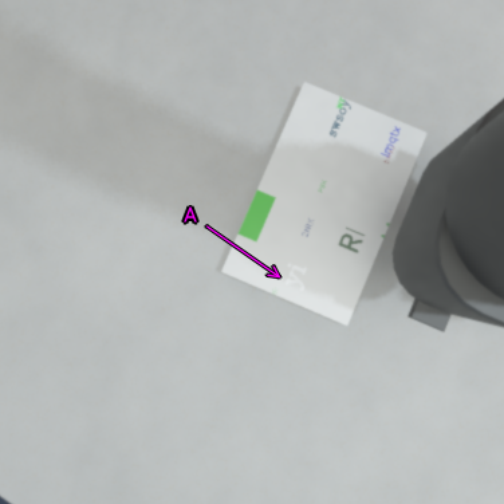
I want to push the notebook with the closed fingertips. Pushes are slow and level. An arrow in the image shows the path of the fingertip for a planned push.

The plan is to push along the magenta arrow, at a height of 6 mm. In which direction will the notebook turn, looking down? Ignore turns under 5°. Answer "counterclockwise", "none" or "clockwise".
counterclockwise
